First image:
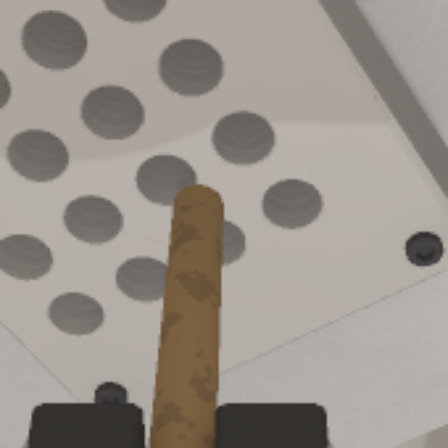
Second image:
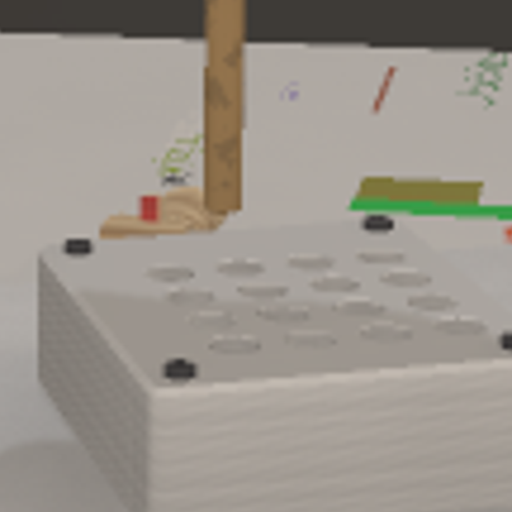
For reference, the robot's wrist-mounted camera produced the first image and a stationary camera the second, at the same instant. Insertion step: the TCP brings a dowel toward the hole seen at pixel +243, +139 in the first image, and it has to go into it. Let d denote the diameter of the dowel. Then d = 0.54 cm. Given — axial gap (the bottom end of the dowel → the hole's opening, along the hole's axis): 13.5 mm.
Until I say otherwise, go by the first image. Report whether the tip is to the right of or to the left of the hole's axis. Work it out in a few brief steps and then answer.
Tip at (198, 204), hole at (243, 139)
Gap along the axis ≈ 13.5 mm
Pushed straight in, it lands at (203, 138)
Its miss has a component of 39.5 px to the left
Scale that way ≈ 8.58 px/mm
Offset = 39.5 / 8.58 = 4.6 mm
So: left

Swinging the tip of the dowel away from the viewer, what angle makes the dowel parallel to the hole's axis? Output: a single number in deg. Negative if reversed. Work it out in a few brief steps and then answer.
If it were straight, the dowel would be seen about 35° from end-on
It's seen about 33° from end-on
Its back end leans 35 - 33 = 2° toward the viewer, so its tip points away from the viewer
So: -2
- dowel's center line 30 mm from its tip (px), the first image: (185, 397)
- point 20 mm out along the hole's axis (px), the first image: (241, 242)
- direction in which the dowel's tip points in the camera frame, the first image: [0.02, -0.52, 0.85]
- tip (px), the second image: (223, 208)
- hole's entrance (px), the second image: (190, 296)
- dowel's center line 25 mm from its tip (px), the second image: (224, 36)
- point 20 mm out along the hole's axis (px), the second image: (193, 161)
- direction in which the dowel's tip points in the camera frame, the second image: [0.05, 0.91, 0.42]
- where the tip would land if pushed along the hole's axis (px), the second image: (220, 299)
